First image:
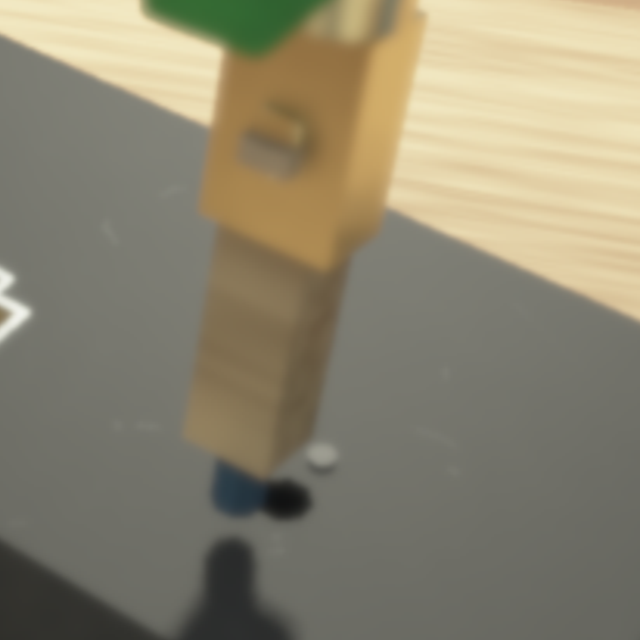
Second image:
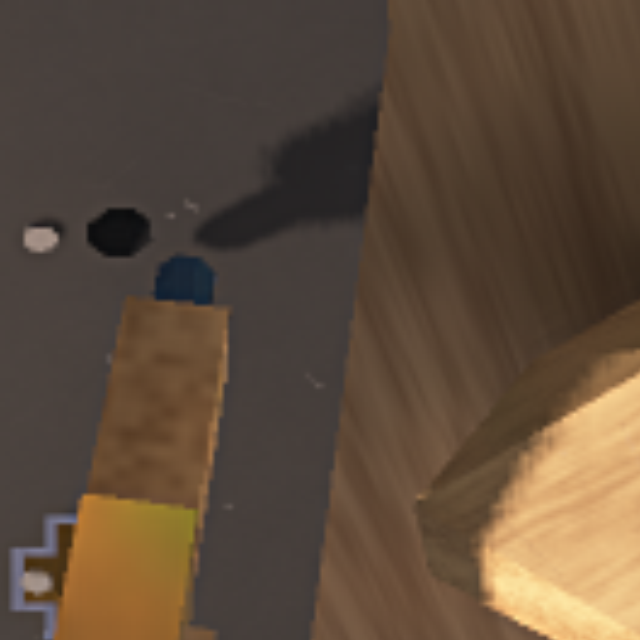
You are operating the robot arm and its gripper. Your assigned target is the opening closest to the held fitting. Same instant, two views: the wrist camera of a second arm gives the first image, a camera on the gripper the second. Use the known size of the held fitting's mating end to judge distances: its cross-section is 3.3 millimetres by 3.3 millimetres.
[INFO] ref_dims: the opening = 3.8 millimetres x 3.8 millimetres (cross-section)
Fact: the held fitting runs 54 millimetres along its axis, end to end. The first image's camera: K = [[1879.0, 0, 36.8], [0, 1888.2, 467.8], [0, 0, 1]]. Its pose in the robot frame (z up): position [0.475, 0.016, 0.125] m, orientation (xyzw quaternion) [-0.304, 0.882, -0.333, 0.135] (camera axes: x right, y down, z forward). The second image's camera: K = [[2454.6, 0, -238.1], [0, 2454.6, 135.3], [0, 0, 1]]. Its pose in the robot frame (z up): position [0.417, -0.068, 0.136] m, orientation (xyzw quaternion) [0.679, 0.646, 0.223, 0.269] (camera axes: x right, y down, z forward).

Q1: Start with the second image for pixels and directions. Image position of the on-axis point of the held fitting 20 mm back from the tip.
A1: [141, 535]
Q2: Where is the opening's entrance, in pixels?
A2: [120, 233]
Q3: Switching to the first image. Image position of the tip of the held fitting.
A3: [235, 502]
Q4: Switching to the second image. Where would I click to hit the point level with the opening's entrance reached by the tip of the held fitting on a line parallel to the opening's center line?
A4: [183, 249]
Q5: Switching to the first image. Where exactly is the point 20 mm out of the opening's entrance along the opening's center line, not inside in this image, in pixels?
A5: [304, 280]
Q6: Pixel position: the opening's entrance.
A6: [284, 499]
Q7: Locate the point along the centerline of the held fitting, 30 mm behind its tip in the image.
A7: [312, 94]
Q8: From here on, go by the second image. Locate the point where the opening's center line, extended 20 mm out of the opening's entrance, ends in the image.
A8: [144, 488]
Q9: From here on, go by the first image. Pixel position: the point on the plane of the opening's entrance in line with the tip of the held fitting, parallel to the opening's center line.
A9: [234, 524]
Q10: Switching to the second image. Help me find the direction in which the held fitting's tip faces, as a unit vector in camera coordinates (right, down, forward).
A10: [0.25, -0.65, 0.72]
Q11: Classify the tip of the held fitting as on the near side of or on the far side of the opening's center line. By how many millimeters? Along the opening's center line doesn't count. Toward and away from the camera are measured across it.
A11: Far side, 1.9 mm
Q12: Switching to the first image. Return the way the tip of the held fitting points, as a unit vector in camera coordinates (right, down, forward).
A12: [-0.08, 0.78, 0.62]
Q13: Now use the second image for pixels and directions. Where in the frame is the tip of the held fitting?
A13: [186, 275]
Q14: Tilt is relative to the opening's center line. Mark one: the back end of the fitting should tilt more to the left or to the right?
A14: right
